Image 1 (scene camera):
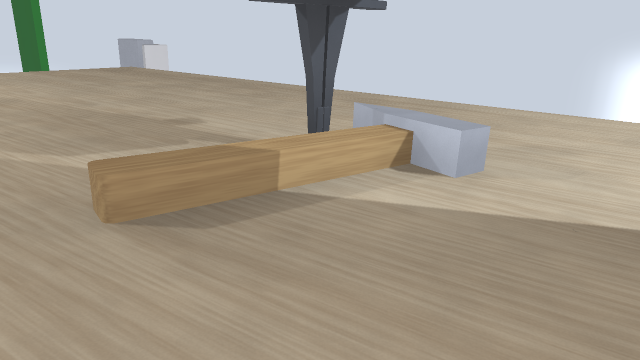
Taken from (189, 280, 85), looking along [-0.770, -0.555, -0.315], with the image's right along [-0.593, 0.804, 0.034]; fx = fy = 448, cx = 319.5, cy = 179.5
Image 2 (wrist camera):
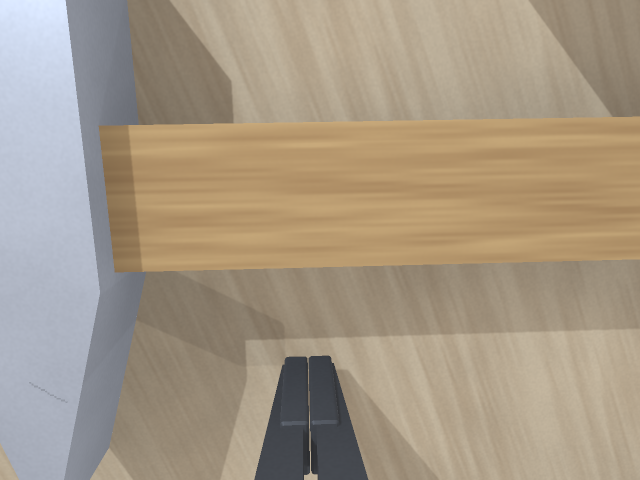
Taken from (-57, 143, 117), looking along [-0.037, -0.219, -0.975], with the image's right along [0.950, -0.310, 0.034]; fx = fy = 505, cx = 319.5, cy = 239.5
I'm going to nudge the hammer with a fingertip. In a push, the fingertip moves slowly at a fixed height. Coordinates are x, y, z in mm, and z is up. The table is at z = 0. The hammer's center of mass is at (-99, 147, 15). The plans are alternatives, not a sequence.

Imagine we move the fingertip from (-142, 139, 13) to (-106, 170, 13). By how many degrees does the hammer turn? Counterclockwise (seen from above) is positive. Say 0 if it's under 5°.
-8

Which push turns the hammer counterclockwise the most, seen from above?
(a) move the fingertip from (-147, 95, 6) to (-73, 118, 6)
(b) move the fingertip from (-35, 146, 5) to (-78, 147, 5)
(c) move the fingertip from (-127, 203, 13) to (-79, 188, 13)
(a)

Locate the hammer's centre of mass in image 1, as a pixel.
(405, 139)

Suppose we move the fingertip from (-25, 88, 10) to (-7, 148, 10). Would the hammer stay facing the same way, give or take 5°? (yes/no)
no

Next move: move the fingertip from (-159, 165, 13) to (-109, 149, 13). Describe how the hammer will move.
It slides along with almost no turn.

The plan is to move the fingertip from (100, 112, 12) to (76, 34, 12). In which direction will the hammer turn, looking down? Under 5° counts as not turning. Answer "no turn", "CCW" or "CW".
CW

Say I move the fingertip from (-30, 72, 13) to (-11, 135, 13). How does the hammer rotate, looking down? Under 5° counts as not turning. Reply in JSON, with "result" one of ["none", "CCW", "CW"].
{"result": "CCW"}

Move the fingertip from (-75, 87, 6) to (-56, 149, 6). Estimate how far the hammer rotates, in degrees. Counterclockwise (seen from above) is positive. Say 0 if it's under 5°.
33

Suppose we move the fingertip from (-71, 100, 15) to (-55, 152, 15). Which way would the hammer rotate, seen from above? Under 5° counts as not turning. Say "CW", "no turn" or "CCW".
CCW
